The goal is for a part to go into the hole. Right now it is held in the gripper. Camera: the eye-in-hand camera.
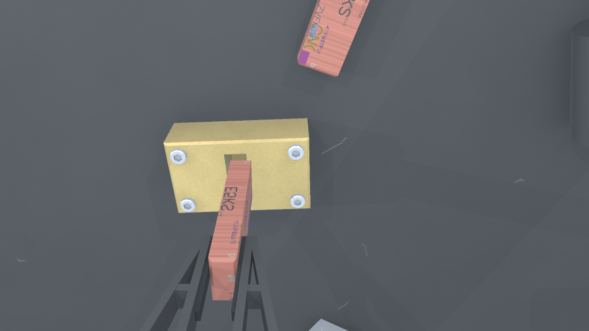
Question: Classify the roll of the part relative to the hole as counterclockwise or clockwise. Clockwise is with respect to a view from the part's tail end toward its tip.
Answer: Clockwise

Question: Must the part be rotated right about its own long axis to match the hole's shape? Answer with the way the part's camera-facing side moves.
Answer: No

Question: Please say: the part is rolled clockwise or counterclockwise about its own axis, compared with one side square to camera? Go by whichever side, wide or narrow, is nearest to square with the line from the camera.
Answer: Counterclockwise

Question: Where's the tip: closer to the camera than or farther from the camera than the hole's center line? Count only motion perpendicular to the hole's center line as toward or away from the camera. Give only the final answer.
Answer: Closer

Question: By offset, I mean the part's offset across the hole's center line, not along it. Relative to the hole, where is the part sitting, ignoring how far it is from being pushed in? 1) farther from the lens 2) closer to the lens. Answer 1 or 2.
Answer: 2

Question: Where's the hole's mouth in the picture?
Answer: (237, 172)

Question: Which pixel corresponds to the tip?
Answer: (241, 177)

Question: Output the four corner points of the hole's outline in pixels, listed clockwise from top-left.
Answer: (223, 154), (246, 153), (250, 190), (228, 191)

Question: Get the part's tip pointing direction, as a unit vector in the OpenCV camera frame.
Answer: [-0.01, -0.51, 0.86]

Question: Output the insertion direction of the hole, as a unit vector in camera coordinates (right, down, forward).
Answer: [-0.01, -0.51, 0.86]

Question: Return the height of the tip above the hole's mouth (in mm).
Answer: 7.8 mm

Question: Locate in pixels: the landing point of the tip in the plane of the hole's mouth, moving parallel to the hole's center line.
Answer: (243, 167)

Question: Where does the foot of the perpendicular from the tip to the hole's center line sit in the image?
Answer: (235, 183)
